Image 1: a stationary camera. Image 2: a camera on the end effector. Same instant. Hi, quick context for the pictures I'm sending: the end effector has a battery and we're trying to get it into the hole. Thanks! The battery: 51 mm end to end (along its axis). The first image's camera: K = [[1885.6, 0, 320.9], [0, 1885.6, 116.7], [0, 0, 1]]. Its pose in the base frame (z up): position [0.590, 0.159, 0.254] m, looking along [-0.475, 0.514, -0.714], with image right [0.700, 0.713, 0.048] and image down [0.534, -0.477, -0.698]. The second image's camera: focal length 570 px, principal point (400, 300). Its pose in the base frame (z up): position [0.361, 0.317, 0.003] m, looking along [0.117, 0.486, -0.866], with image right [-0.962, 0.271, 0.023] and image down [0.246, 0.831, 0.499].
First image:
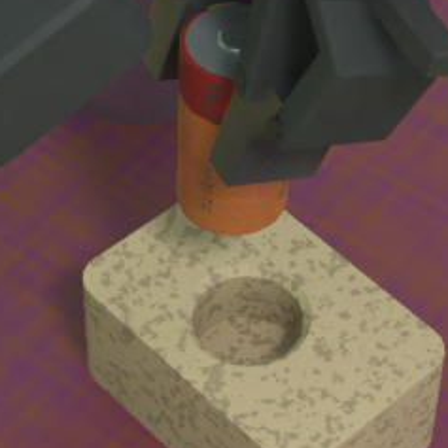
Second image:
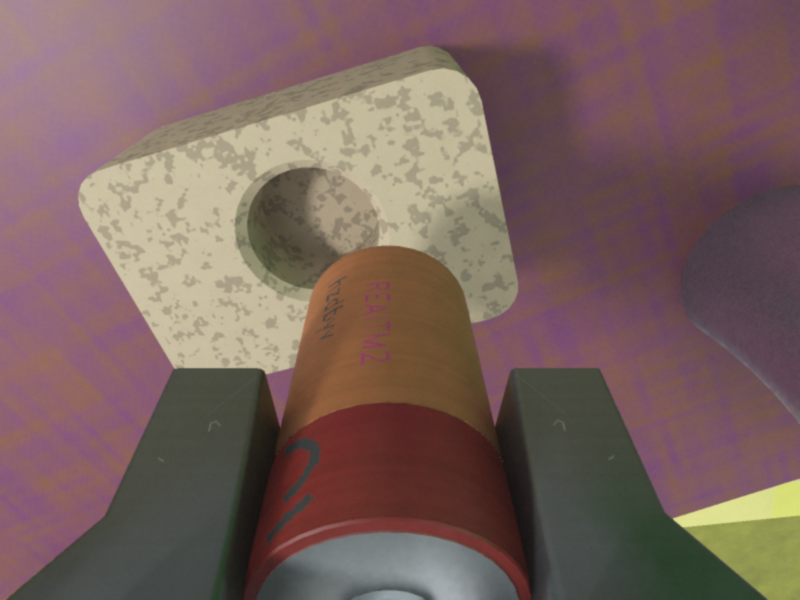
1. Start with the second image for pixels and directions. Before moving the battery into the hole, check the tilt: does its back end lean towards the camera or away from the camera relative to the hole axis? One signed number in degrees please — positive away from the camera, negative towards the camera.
1
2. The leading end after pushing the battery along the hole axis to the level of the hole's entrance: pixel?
(387, 248)
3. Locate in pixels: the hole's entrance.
(312, 235)
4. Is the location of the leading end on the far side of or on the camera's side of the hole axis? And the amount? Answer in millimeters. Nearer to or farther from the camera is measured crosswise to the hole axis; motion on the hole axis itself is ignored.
0.5 mm to the far side
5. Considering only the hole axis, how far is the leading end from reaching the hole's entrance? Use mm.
26.4 mm
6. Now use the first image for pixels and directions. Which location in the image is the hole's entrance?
(248, 314)
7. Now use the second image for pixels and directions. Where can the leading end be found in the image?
(388, 316)
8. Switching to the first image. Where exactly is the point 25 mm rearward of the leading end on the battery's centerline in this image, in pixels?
(235, 120)
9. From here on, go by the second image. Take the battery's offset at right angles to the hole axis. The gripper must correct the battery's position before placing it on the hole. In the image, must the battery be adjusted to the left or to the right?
To the left
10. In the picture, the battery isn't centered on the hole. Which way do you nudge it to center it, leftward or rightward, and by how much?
Leftward, 15.3 mm
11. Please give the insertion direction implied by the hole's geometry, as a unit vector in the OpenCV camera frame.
[-0.02, -0.50, 0.87]
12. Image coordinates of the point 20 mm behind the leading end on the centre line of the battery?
(388, 396)
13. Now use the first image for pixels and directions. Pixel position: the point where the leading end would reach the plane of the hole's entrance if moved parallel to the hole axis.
(230, 266)
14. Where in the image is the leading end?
(232, 195)
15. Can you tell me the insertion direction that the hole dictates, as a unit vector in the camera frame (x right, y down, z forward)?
[-0.05, 0.70, 0.71]
